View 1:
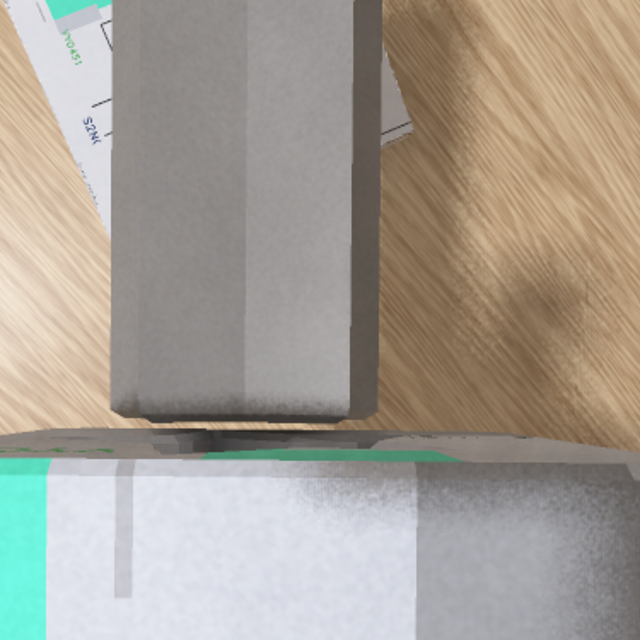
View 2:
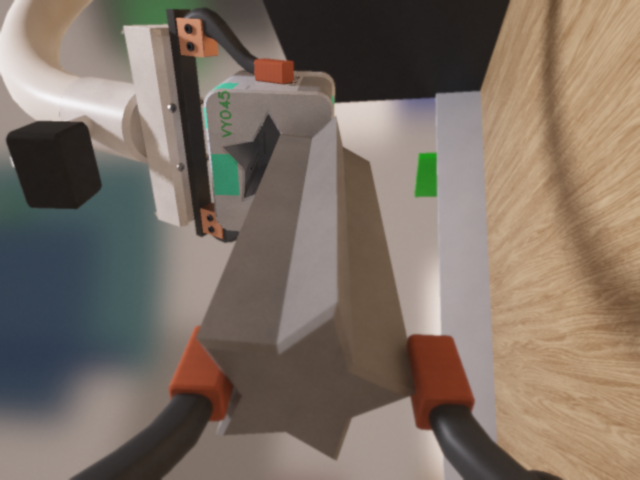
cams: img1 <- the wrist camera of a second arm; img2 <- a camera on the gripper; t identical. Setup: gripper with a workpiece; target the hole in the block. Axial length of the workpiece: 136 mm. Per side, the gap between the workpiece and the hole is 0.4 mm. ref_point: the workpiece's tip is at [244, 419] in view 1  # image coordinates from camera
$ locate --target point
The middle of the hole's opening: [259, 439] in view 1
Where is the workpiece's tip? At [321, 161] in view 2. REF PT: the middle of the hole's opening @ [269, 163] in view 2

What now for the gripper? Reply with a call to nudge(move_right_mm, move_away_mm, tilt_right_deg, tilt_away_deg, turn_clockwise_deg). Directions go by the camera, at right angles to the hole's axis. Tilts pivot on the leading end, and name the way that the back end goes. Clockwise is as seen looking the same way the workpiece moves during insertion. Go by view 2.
nudge(-23.1, 8.5, 0, 0, -16)

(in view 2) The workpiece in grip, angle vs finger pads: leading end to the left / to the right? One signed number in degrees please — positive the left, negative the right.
0
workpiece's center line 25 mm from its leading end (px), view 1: [246, 252]
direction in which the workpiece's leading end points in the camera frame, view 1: [-0.01, 1.00, 0.02]
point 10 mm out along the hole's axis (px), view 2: [266, 171]
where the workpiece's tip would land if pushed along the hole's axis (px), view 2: [321, 160]
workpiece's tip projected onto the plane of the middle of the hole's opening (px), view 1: [244, 430]

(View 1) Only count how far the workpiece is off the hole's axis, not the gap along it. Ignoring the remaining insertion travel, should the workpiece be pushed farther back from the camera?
No.
